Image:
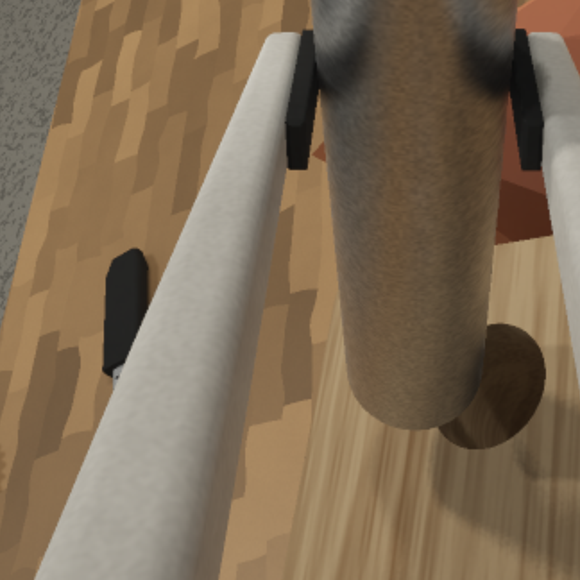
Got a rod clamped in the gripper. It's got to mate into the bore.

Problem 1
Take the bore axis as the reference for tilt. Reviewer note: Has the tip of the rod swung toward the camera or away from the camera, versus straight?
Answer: The tip has swung 25° away from the camera.

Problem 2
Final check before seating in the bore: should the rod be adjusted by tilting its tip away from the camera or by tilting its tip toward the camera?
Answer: It should be adjusted by tilting its tip 25° toward the camera.

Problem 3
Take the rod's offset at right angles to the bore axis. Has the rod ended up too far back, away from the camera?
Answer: Yes

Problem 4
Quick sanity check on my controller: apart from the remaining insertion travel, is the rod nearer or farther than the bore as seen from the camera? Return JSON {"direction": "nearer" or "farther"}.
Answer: {"direction": "farther"}

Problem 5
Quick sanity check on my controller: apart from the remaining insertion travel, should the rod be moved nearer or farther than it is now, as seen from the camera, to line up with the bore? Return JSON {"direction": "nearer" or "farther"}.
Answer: {"direction": "nearer"}

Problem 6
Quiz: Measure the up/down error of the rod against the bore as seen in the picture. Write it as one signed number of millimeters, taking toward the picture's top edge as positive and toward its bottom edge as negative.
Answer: -5.0 mm

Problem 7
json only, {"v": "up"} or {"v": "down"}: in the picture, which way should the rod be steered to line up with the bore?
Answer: {"v": "up"}

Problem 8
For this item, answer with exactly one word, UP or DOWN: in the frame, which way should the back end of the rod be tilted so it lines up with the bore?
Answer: DOWN

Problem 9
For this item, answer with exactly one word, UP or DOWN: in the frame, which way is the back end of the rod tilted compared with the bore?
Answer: UP
